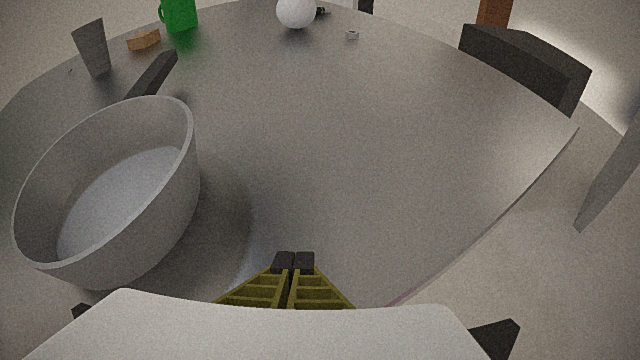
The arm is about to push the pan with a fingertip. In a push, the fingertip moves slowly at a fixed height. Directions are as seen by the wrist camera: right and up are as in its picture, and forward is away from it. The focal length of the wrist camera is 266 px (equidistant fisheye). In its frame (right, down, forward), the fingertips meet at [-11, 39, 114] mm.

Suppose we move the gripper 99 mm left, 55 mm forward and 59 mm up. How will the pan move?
It slides, and turns counterclockwise by about 15° (seen from above).

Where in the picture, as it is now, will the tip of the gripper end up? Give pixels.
[166, 151]

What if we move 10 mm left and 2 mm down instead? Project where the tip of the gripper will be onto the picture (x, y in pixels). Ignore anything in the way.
[273, 271]

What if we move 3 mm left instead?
[289, 267]

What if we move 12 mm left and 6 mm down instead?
[269, 280]
